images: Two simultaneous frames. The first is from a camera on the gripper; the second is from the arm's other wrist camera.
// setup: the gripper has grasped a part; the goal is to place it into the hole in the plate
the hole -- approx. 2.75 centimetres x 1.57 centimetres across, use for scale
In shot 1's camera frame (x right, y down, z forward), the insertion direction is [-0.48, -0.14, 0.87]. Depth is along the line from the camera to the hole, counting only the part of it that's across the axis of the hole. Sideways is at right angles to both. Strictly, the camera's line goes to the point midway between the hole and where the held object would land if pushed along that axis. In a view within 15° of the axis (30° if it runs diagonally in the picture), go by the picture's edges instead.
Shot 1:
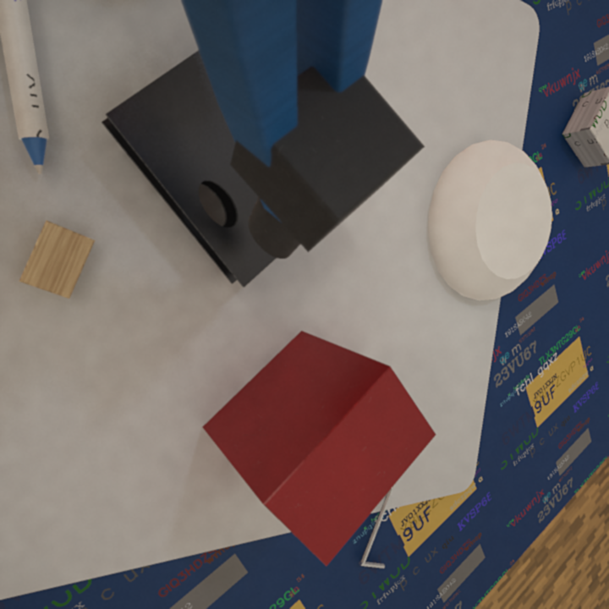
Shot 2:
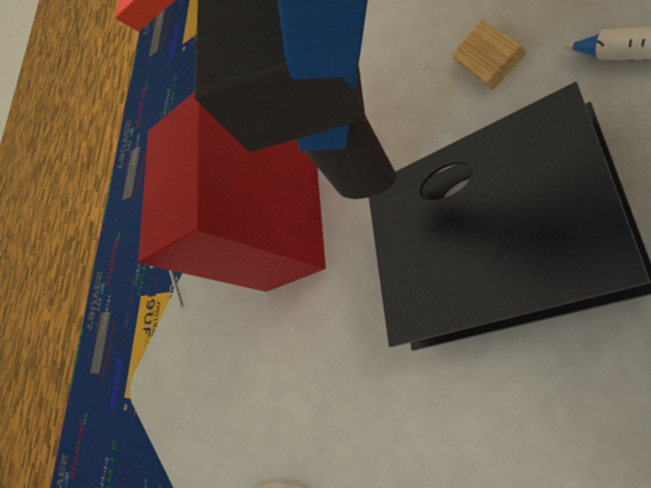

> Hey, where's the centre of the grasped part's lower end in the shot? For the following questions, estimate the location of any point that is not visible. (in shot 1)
[269, 236]
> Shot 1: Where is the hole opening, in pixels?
[218, 204]
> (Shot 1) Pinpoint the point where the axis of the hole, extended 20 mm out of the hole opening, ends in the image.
[232, 202]
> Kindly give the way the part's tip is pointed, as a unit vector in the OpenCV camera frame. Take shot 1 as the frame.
[-0.26, 0.15, 0.95]
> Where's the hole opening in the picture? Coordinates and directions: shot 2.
[445, 181]
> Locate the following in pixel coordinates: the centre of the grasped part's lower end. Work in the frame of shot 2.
[367, 183]
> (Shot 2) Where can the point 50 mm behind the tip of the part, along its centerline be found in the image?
[326, 122]
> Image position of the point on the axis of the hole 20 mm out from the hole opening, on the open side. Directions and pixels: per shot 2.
[421, 165]
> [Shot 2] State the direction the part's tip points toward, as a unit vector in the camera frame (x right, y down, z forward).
[0.35, 0.34, 0.87]
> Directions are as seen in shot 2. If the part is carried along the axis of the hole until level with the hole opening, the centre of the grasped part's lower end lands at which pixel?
[405, 203]
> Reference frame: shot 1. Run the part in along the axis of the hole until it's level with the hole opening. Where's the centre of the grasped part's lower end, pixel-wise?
[246, 235]
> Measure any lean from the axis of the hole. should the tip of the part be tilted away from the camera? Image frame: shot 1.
no
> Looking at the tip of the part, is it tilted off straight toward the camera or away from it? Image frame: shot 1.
Away
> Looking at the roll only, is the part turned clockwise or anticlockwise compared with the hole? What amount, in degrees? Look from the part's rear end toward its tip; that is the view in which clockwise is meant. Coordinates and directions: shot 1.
Clockwise, 1.1 degrees
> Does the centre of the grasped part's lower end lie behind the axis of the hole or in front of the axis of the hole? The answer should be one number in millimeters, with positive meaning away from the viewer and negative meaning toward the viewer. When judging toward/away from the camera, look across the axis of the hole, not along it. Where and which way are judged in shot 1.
14
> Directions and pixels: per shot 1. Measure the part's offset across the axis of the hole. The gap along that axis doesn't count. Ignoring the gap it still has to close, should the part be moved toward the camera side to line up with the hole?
Yes
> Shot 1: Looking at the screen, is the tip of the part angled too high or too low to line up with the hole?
Too low
